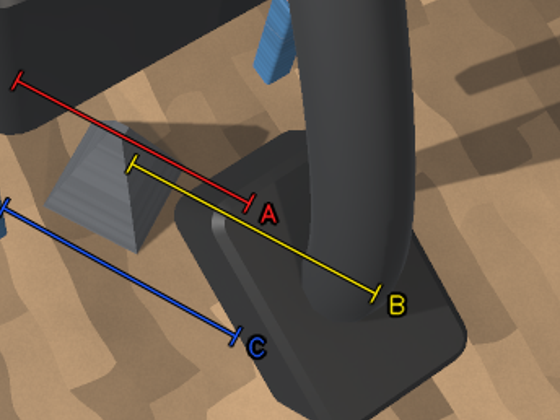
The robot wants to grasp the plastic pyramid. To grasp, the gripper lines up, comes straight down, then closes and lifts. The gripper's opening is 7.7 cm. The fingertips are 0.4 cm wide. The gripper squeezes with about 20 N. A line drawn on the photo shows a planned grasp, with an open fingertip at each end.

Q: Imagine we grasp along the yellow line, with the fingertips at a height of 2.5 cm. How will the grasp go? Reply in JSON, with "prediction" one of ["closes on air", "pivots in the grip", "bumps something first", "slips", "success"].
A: {"prediction": "bumps something first"}
